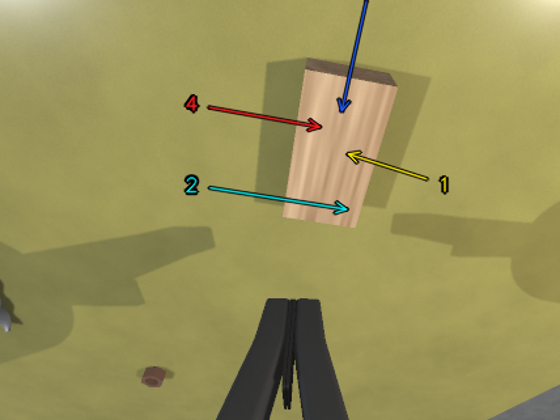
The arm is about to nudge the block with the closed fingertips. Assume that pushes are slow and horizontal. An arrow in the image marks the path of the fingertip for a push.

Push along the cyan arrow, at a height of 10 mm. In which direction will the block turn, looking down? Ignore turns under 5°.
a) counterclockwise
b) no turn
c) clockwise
a
